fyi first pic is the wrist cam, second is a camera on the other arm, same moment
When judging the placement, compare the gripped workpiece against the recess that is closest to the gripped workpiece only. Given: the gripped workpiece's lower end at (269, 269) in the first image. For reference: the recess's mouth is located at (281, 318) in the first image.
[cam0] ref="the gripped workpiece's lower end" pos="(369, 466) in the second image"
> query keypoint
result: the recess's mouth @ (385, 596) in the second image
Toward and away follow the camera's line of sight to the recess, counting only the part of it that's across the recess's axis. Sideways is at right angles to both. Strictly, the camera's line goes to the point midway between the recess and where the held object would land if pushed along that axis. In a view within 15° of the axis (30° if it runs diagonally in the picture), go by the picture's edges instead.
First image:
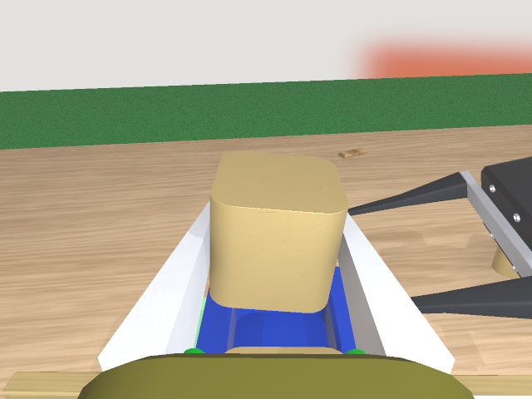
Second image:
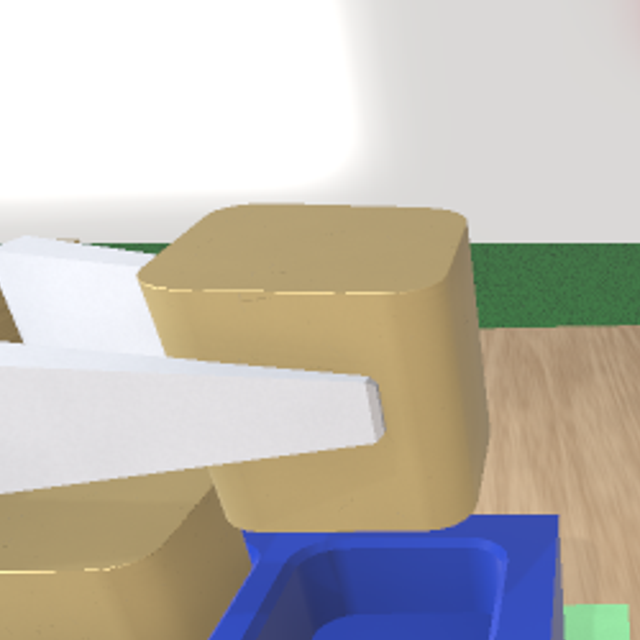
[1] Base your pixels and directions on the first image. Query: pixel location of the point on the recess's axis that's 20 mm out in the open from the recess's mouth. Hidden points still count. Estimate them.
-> (281, 288)

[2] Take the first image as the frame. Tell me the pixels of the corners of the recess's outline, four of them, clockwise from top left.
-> (234, 282), (325, 283), (340, 363), (224, 362)

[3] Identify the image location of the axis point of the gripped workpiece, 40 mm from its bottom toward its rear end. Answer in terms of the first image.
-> (277, 195)

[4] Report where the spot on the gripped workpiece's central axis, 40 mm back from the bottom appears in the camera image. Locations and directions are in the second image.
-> (328, 286)

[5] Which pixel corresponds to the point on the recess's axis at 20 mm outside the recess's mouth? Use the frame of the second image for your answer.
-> (370, 523)

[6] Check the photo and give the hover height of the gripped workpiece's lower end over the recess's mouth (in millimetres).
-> 31.5 mm

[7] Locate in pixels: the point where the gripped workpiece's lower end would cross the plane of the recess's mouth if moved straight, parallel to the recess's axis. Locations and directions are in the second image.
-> (391, 582)

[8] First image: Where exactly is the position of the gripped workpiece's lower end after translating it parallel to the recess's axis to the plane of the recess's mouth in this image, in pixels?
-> (269, 317)

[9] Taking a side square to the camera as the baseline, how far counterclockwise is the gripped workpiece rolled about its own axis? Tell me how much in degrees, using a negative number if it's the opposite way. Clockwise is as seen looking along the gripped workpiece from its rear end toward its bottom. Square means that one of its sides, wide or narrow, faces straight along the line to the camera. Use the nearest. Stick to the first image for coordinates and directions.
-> 3

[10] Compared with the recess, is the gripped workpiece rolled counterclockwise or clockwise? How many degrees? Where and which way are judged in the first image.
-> 0°

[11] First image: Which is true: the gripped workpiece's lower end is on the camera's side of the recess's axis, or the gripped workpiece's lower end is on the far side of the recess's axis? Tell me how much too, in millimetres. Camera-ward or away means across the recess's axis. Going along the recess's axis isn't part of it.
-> Far side, 0.4 mm

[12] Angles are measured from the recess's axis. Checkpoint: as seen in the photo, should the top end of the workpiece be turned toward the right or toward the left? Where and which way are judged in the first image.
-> left

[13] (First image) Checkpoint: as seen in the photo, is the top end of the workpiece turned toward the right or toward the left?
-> right

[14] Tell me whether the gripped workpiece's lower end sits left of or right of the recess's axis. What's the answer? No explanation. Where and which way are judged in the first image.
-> Left

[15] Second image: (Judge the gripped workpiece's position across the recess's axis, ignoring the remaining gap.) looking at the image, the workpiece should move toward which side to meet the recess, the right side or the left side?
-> the left side

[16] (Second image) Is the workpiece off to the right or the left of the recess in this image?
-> The right
